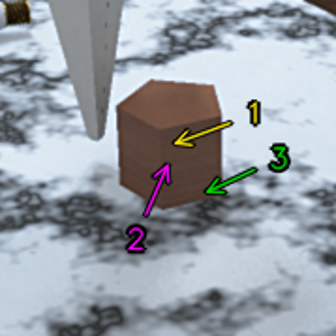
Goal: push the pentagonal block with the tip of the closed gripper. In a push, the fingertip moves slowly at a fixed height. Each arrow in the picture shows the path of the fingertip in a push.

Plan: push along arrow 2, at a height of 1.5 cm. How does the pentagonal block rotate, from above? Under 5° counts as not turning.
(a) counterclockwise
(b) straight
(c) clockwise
b
